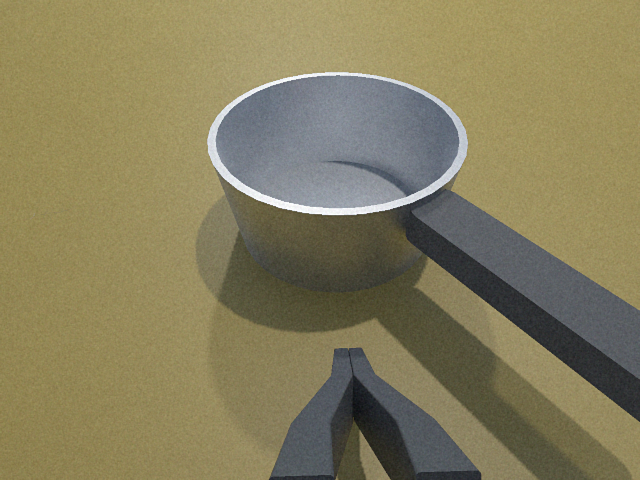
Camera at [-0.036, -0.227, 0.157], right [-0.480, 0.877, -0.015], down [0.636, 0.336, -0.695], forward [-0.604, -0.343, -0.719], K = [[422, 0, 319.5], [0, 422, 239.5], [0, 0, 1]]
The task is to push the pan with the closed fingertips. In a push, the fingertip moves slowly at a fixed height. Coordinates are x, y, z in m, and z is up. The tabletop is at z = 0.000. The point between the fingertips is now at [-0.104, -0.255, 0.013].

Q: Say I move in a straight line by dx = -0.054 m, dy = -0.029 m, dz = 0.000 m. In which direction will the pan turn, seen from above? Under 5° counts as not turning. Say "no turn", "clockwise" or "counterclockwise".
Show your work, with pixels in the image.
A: The push goes from [348, 369] to [344, 246].
In the image, it goes mostly up.
The center of mass is at [344, 193]. Projected to the push's height, it's at [344, 206].
The push's line passes through the center of mass.
Pushing up, through the center of mass, slides it with almost no turn.
Answer: no turn
